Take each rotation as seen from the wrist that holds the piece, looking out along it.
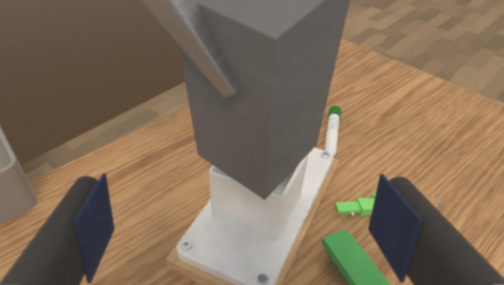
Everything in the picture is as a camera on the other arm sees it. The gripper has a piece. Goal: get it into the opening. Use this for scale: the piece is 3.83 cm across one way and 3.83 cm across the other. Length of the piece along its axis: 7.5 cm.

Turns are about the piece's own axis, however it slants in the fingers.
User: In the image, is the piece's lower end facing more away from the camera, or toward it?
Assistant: away

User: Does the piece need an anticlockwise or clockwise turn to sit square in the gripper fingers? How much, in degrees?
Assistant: 14° anticlockwise
